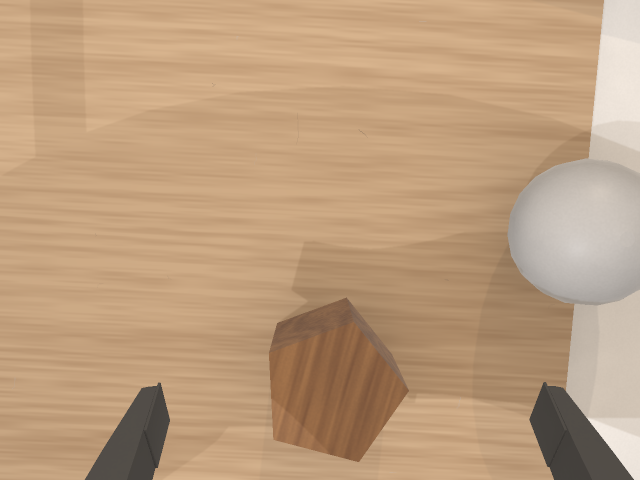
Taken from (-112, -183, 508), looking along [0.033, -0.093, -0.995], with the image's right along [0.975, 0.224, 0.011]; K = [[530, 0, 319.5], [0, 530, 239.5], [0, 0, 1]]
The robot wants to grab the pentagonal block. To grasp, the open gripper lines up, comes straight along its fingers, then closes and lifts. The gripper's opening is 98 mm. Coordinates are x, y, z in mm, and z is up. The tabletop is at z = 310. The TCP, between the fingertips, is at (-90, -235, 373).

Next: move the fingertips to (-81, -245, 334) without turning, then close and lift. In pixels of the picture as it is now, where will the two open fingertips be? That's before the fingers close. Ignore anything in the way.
(217, 387) and (506, 386)

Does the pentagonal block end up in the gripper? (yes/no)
yes

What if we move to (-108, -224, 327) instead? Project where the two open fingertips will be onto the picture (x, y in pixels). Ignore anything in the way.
(157, 305) and (438, 305)

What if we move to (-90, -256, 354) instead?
(170, 439) and (491, 438)

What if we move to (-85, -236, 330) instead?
(214, 355) and (498, 355)
